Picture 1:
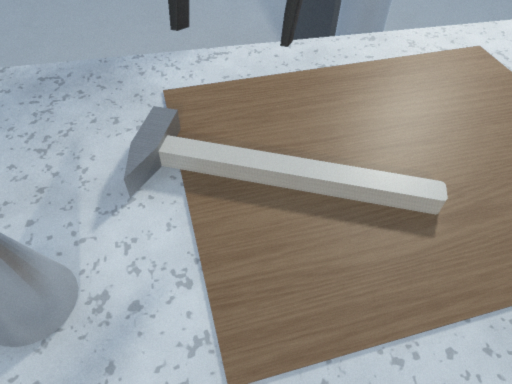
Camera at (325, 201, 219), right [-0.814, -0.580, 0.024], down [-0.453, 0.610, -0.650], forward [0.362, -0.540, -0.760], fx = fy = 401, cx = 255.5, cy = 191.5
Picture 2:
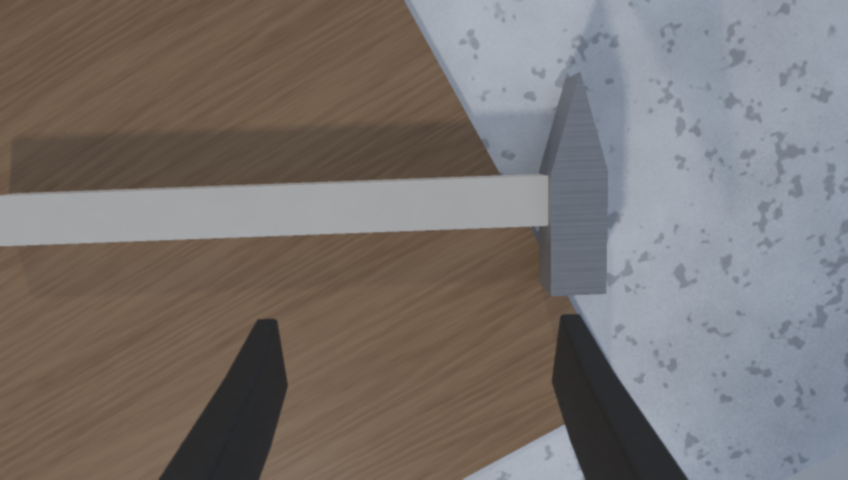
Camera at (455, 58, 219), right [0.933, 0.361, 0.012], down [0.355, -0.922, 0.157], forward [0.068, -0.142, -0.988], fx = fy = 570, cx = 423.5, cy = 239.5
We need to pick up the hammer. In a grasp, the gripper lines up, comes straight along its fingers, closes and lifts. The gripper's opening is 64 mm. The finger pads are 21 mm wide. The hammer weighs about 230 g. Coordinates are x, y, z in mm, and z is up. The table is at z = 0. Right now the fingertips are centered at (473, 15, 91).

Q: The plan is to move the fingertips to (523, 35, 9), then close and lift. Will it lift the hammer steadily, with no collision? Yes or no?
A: Yes

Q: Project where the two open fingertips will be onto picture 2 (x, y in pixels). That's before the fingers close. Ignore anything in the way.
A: (478, 274) and (647, 272)

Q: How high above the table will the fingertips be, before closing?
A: 9 mm

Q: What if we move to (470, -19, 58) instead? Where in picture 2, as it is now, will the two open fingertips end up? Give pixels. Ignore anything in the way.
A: (264, 412) and (477, 408)

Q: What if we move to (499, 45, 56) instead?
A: (431, 249) and (649, 246)

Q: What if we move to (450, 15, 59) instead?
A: (235, 285) and (457, 282)

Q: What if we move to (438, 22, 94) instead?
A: (144, 279) and (430, 275)

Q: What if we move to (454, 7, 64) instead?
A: (233, 321) and (460, 317)

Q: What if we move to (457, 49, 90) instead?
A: (270, 193) and (552, 189)

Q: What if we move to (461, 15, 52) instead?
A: (276, 295) and (488, 291)
